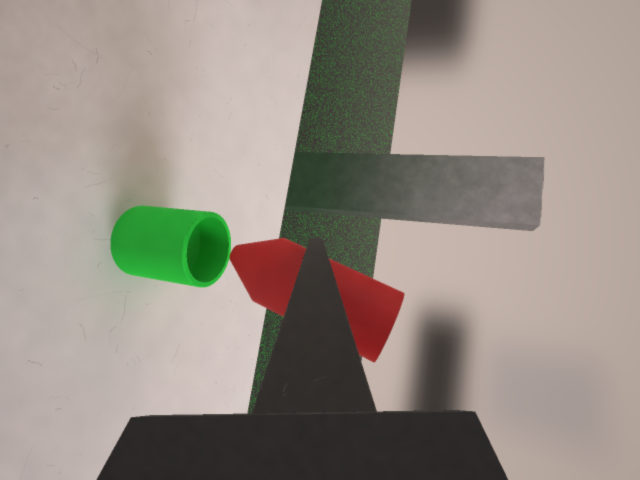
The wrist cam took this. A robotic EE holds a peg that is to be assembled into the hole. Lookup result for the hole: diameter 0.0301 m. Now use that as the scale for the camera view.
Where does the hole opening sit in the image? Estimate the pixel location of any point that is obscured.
[209, 249]

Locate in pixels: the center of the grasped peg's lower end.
[234, 252]

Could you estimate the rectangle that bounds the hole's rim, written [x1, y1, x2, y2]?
[186, 217, 228, 282]

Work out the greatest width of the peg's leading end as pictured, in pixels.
17 px

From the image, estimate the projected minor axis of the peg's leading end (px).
7 px

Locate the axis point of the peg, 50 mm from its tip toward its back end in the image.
[340, 303]

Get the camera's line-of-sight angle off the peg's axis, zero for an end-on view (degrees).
68°

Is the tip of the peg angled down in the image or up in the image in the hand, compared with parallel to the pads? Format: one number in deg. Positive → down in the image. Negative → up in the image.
-17

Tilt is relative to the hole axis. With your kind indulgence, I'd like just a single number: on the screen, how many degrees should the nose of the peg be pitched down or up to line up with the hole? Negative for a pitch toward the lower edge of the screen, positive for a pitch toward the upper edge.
-17°

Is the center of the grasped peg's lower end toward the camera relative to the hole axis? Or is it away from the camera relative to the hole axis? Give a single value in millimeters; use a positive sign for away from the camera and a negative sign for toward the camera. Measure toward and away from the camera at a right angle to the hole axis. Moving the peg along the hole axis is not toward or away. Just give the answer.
-5.3

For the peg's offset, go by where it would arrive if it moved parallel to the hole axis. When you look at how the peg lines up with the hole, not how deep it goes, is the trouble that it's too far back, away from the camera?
No

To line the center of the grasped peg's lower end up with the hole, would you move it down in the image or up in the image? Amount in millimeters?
Down, 0.2 mm

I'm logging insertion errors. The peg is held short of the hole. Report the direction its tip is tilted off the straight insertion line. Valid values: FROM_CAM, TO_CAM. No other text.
TO_CAM

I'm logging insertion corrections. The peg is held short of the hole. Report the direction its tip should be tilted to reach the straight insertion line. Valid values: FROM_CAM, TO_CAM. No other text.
FROM_CAM

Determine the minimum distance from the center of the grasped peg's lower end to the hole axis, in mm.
5.3 mm
